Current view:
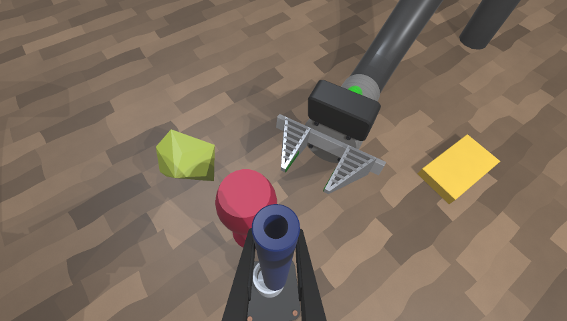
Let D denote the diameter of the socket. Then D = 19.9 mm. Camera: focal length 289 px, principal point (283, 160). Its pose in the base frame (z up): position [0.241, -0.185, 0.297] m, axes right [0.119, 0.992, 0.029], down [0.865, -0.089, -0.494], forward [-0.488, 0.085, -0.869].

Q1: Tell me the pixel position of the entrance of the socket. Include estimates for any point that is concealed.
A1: (269, 275)
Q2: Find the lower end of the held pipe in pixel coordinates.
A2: (275, 278)
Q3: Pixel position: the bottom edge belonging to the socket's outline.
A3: (269, 288)
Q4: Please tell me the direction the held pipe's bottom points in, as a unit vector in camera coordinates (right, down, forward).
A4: [-0.03, 0.49, 0.87]
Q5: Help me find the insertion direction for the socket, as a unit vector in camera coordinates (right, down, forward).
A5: [-0.03, 0.49, 0.87]
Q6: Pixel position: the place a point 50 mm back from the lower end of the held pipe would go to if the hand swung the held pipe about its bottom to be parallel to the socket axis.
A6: (275, 267)
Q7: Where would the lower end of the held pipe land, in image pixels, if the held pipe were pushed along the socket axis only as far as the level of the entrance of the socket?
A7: (275, 278)
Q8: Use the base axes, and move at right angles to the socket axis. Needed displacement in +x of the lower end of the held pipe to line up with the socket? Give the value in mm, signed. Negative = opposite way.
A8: -3
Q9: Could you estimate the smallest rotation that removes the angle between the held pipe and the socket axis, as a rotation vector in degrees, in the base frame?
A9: [0, 0, 0]
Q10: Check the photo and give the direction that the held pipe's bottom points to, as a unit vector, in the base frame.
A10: [0.00, 0.00, -1.00]
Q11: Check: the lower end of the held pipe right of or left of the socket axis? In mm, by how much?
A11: Right, 5 mm
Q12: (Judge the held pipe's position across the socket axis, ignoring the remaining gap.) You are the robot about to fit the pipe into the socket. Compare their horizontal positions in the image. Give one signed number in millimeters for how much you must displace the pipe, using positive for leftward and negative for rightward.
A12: +5 mm
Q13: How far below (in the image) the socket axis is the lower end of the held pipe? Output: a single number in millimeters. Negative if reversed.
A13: 2
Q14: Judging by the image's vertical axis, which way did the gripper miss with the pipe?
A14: Down
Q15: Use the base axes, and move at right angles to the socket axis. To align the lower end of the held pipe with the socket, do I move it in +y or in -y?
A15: -y
